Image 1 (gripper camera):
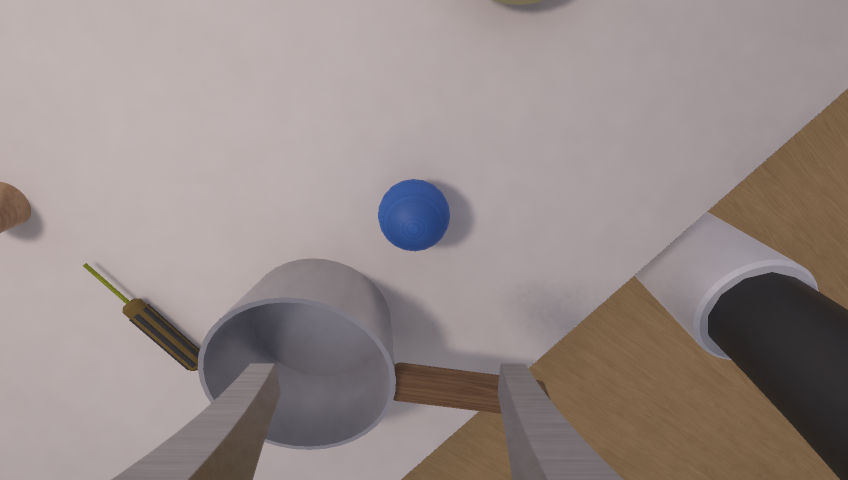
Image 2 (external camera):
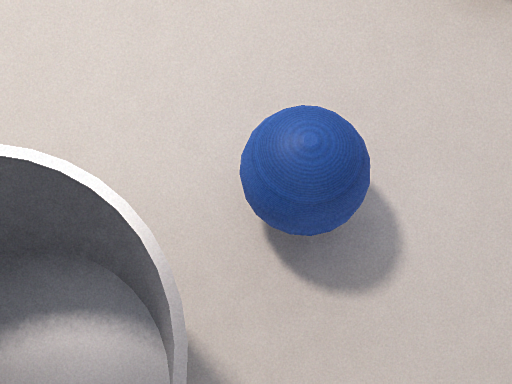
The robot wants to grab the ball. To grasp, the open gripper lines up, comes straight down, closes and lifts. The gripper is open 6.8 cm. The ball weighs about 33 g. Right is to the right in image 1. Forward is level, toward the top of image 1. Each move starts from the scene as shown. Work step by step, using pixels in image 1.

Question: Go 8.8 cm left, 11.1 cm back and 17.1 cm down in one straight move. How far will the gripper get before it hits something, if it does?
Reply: Path of the gripper's tip: (388, 377) to (297, 332)
Height above the table: 18.1 cm to 1.0 cm
After 14.9 cm, a finger hits the pan at (374, 334).
Answer: About 14.9 cm

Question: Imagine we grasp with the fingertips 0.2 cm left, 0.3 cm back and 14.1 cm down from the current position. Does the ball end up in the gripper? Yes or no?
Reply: Open fingertips: (346, 218) and (456, 218)
Their height above the table: 4.0 cm
Way in: clear.
The fingers overlap it by 0.7 cm from their tips.
They meet a corner or a slope.
That's too steep for friction to hold.
Answer: No

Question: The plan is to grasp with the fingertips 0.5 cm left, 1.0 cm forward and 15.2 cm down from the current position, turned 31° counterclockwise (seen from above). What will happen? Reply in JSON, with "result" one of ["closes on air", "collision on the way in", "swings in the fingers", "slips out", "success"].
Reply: Open fingertips: (352, 218) and (444, 165)
Their height above the table: 2.9 cm
Way in: clear.
The fingers overlap it by 1.3 cm from their tips.
They meet a corner or a slope.
That's too steep for friction to hold.
Answer: {"result": "slips out"}
